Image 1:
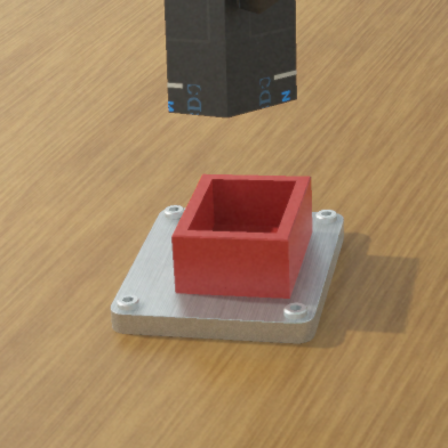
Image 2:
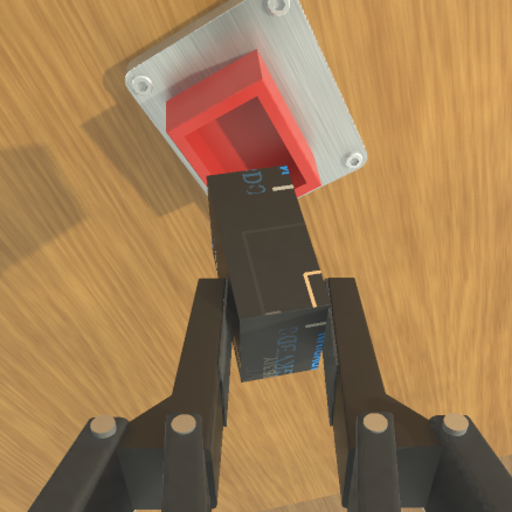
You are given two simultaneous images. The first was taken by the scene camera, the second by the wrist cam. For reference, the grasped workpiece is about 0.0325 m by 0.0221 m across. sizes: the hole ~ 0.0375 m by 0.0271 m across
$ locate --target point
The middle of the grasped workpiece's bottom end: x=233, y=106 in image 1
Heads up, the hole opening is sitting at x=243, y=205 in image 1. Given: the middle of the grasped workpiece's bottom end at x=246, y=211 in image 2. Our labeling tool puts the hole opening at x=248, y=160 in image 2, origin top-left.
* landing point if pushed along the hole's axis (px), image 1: x=238, y=215
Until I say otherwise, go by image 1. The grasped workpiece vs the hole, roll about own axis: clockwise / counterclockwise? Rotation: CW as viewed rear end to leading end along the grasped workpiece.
clockwise
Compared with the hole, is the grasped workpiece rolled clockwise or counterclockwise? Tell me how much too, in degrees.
clockwise, 28°
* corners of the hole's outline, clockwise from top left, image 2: x=183, y=136, x=257, y=95, x=307, y=183, x=240, y=215
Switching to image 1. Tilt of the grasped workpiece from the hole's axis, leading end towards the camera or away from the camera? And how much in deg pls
towards, 12°
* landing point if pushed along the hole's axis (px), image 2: x=238, y=144
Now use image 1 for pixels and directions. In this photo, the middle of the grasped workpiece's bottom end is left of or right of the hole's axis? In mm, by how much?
left, 1.6 mm
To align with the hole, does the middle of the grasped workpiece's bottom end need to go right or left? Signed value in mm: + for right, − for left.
+1.6
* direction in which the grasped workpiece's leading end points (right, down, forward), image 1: [0.07, 0.95, 0.31]
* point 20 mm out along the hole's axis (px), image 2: x=253, y=196
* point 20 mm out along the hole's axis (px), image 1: x=240, y=145
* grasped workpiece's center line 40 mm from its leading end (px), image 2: x=276, y=324
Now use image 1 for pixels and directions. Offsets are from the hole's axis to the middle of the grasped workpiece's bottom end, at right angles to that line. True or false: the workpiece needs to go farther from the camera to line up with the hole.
True
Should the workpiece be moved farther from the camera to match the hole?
Yes
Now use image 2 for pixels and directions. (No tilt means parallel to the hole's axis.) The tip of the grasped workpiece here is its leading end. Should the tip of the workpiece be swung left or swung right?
It should be swung right.
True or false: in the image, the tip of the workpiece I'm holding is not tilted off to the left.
False
